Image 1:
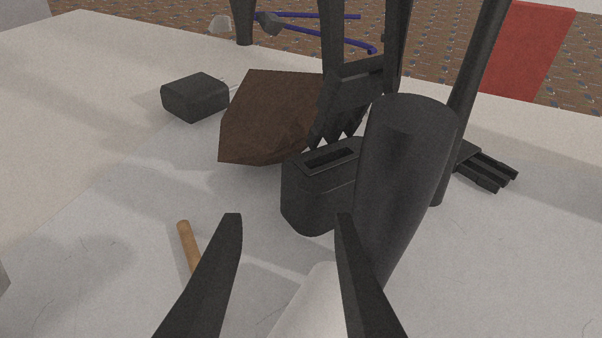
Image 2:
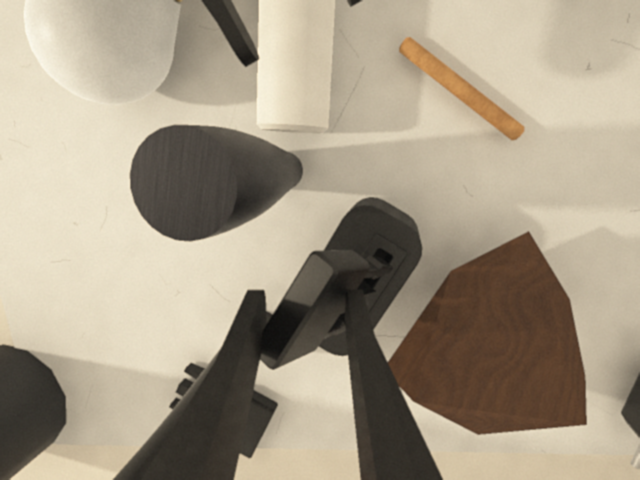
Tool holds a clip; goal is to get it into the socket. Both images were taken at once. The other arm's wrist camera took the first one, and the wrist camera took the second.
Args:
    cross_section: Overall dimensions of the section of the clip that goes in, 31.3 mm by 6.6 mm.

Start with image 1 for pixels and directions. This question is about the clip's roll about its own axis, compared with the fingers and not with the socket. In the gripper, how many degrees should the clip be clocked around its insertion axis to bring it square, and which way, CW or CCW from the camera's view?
35° CCW
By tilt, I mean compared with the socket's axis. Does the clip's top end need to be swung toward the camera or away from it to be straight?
The top end needs to be swung away from the camera.
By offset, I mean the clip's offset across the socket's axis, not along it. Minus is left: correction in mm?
1.3 mm
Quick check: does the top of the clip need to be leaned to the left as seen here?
Yes.
